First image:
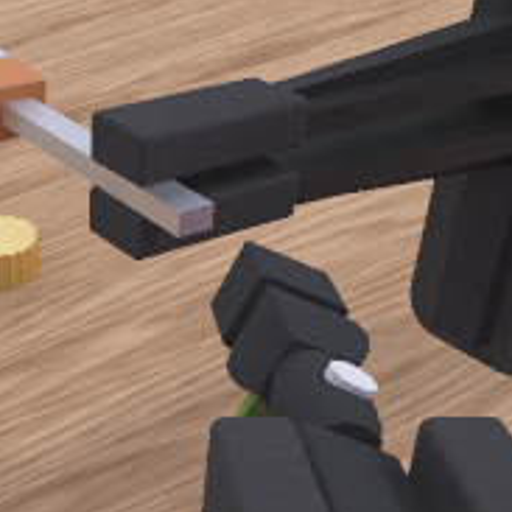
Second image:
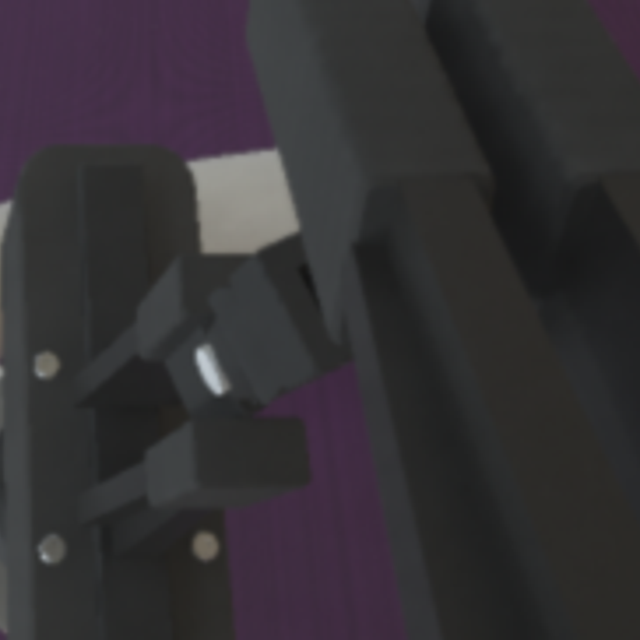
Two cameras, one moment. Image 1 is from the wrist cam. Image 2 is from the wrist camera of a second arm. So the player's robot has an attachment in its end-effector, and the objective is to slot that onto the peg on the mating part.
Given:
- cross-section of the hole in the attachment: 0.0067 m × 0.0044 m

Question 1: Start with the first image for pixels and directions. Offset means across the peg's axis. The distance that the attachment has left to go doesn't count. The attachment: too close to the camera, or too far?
Too close

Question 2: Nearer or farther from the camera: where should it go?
farther

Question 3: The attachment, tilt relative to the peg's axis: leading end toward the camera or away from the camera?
Away

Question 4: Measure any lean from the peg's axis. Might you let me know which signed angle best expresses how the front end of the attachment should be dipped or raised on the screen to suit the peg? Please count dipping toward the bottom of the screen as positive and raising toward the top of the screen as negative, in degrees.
+14°
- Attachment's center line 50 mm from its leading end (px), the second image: x=223, y=372
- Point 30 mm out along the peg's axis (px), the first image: x=328, y=301
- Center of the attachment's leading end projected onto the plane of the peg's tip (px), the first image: x=178, y=232
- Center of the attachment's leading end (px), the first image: x=268, y=290
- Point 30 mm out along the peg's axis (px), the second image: x=314, y=369
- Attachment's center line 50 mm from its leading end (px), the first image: x=360, y=495
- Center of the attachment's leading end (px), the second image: x=331, y=289
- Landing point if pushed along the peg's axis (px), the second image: x=364, y=128

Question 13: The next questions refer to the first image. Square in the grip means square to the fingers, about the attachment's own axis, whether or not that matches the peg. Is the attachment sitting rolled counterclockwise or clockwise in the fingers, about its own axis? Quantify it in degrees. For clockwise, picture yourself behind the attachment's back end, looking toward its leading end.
Clockwise, 23°
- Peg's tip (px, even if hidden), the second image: x=358, y=152
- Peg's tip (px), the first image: x=196, y=220

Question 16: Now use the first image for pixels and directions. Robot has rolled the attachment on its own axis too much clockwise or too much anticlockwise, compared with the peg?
clockwise

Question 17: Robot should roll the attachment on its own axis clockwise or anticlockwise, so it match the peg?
anticlockwise
